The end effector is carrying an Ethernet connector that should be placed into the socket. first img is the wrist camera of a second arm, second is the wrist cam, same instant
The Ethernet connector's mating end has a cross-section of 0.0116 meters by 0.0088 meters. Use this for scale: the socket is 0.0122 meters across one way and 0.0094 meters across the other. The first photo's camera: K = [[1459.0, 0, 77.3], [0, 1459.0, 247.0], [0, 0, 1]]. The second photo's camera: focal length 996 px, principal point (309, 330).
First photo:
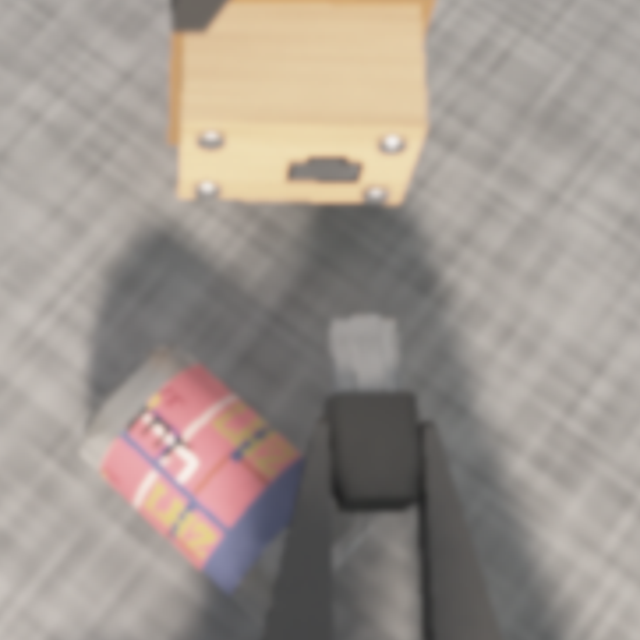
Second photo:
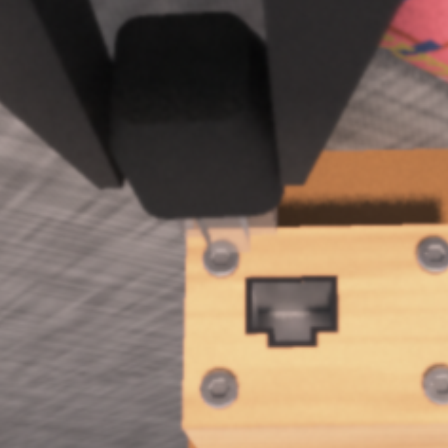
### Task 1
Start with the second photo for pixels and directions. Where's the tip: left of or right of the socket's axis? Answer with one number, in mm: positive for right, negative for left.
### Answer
-6

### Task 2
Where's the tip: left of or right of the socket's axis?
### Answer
Left

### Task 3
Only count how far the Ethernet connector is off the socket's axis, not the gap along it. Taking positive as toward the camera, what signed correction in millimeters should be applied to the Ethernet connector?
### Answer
+3 mm

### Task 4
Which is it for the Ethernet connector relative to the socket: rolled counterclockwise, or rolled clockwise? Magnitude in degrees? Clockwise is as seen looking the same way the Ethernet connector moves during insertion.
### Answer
0°

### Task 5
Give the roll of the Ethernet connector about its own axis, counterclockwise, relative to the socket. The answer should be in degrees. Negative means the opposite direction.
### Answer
0

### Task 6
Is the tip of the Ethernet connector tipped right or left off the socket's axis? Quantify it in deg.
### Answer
Right, 3°

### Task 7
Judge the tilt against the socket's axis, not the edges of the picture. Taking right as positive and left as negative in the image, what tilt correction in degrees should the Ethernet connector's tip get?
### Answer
-3°
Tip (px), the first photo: (361, 325)
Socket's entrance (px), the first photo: (324, 172)
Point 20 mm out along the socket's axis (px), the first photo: (326, 267)
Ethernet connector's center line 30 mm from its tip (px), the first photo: (374, 483)
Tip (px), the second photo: (231, 212)
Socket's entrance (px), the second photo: (291, 304)
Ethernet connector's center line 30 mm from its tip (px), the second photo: (188, 89)
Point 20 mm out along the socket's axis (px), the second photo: (287, 258)
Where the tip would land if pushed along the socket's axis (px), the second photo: (249, 291)
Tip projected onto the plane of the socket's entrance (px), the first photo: (357, 178)
